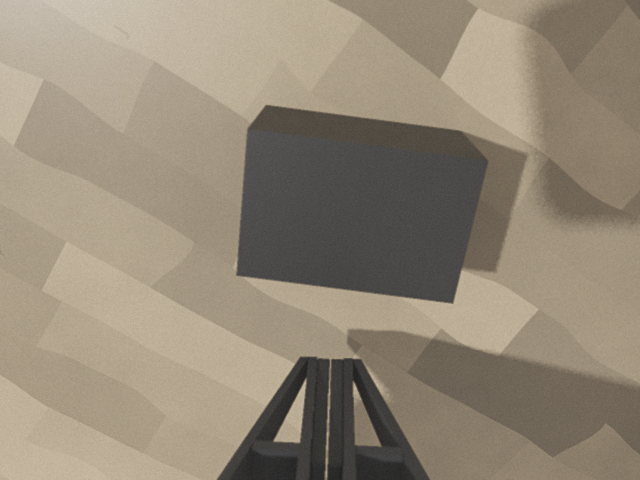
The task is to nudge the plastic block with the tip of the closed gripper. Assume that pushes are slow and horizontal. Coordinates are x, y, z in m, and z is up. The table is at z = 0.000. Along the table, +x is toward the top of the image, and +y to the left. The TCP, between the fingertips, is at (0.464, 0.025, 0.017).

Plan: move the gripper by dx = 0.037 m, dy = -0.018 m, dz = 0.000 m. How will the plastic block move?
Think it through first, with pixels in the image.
The push goes from (330, 366) to (437, 187).
In the image, it goes mostly up.
The center of mass is at (354, 199). Projected to the push's height, it's at (355, 208).
The push's line passes right of the center of mass.
Pushing up, right of the center of mass, turns it counterclockwise.
Answer: It slides, and turns counterclockwise by about 40° (seen from above).

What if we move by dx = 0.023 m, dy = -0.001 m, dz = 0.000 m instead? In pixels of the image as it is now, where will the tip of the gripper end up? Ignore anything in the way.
(338, 261)
